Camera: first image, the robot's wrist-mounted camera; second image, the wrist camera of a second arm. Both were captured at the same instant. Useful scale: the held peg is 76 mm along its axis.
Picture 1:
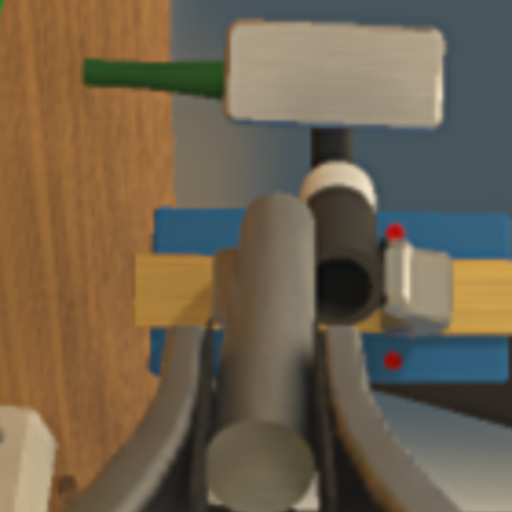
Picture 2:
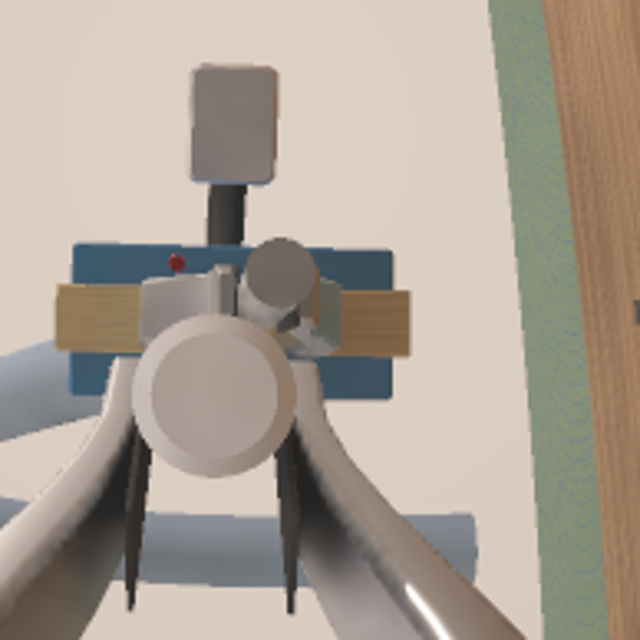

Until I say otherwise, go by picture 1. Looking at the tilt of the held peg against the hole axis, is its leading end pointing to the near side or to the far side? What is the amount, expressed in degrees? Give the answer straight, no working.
1 deg to the far side
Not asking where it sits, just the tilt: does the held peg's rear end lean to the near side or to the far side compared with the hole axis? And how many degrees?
1 deg to the near side
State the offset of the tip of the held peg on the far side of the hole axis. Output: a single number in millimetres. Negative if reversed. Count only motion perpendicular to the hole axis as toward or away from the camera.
-20.6
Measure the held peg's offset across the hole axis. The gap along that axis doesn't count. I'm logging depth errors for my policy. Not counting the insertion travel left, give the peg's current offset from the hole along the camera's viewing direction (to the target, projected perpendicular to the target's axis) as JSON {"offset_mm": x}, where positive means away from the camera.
{"offset_mm": -20.6}
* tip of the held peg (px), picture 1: (277, 227)
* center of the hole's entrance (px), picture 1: (339, 287)
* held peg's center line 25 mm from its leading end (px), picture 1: (273, 287)
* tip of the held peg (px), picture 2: (280, 272)
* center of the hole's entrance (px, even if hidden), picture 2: (214, 402)
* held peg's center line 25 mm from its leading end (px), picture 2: (272, 285)
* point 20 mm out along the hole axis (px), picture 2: (214, 403)
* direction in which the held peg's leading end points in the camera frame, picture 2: [0.02, -0.21, -0.98]
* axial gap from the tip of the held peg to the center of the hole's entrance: 27.2 mm
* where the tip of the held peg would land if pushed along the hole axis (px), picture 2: (291, 249)
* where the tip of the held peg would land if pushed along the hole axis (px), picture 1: (283, 173)
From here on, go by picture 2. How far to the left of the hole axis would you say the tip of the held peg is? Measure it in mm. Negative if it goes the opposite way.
-10.3
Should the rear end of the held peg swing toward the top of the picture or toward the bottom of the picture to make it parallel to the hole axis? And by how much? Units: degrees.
1 deg down
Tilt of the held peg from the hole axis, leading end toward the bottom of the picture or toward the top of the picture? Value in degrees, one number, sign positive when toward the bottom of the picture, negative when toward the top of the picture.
1
